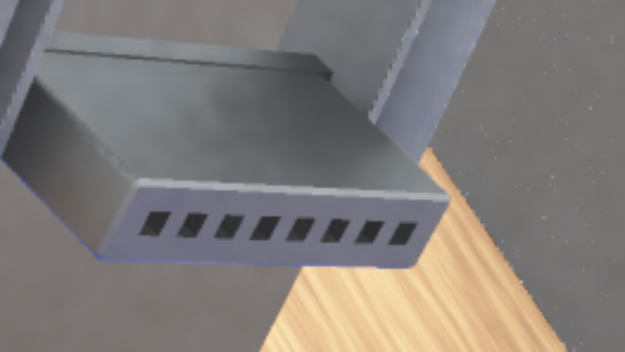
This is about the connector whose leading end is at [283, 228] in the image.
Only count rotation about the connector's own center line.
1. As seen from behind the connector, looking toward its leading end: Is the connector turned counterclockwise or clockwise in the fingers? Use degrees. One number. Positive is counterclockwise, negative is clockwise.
6

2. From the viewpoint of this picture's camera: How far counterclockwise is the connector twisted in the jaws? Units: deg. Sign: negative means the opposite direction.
-6

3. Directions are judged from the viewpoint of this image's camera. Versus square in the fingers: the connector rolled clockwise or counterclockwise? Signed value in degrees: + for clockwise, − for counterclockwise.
6
